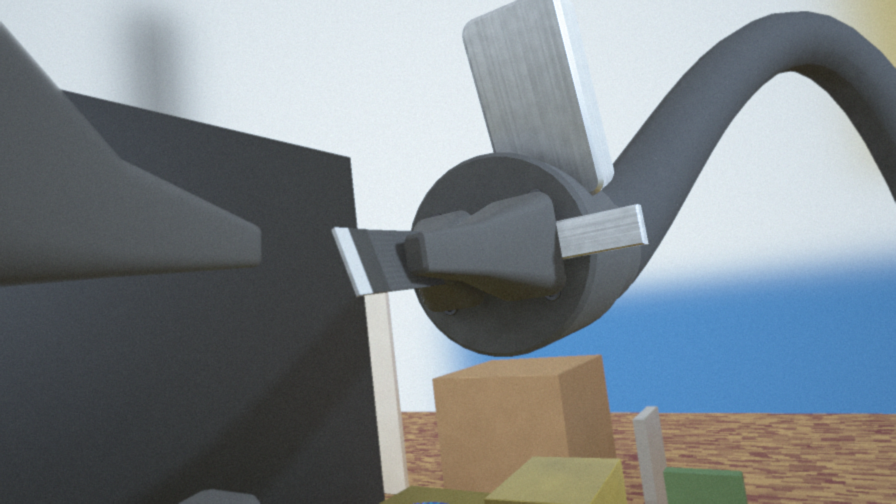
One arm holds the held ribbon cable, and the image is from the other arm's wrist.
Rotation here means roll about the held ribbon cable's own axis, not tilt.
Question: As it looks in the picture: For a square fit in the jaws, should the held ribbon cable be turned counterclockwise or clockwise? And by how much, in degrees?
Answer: 16° clockwise
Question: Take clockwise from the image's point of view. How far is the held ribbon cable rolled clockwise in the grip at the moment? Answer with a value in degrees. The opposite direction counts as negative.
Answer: -16
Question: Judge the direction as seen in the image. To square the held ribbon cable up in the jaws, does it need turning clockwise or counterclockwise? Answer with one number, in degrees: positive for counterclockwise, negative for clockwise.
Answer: -16
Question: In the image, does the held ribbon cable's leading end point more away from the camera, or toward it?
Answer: Toward
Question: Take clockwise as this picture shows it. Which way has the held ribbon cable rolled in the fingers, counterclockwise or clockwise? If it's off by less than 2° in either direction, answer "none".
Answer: Counterclockwise
